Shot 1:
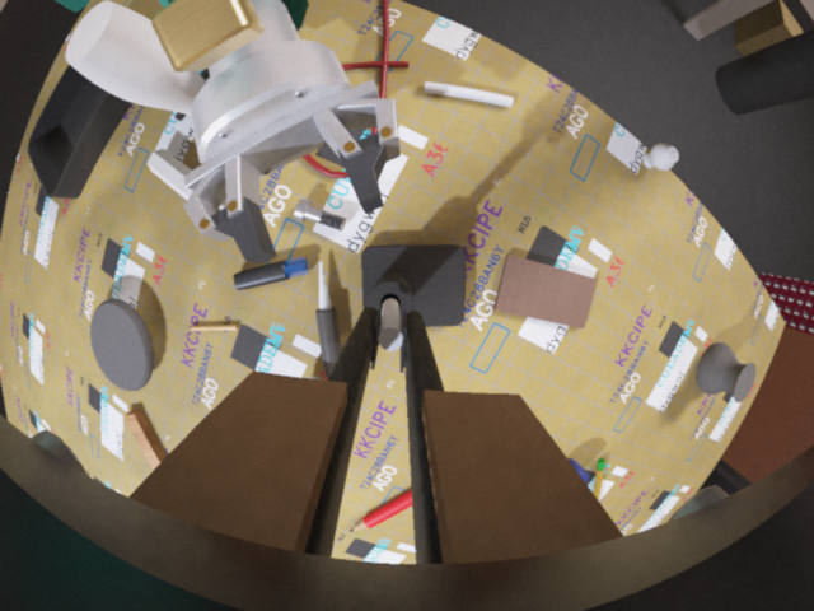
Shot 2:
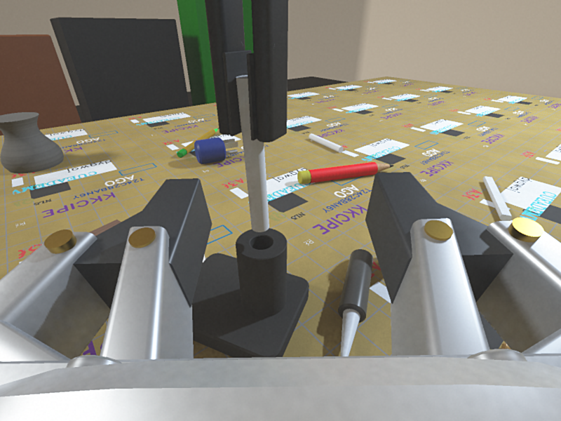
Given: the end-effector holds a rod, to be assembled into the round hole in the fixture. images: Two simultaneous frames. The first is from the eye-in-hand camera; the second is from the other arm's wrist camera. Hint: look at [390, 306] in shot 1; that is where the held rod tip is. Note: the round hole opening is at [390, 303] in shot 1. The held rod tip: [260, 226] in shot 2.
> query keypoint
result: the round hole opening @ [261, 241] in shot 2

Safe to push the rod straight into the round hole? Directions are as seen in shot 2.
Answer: Yes. It's lined up and straight, so guide it straight in.
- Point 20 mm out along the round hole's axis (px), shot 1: [389, 310]
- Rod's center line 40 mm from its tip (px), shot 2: [253, 143]
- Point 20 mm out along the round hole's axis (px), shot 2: [259, 206]
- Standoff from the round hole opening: 9 mm
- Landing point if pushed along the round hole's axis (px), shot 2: [261, 241]
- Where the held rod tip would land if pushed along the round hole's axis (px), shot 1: [391, 303]
